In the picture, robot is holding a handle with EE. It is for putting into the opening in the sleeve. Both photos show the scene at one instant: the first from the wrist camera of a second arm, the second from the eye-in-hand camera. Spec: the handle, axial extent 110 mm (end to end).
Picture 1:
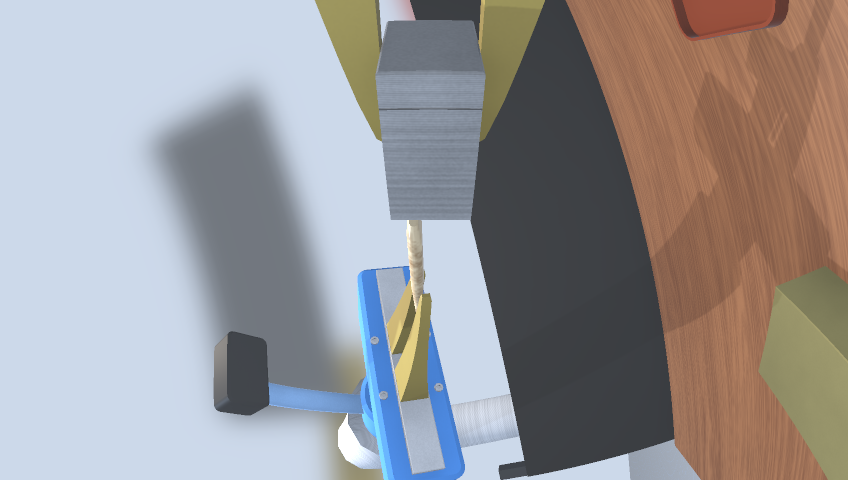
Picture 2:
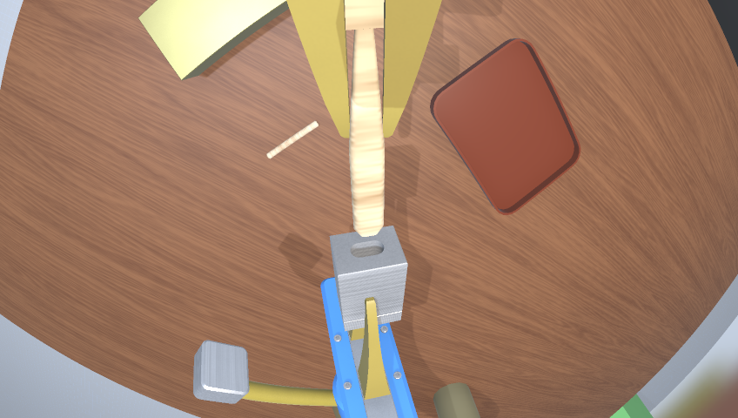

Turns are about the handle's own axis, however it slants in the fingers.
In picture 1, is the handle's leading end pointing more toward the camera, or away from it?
toward

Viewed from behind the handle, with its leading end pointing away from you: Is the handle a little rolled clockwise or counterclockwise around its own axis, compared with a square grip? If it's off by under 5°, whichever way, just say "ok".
counterclockwise

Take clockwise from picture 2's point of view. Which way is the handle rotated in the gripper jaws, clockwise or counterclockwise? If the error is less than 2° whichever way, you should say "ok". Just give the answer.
counterclockwise

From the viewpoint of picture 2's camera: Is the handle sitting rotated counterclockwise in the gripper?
yes

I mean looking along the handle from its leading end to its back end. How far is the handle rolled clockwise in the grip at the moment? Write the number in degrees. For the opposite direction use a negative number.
12
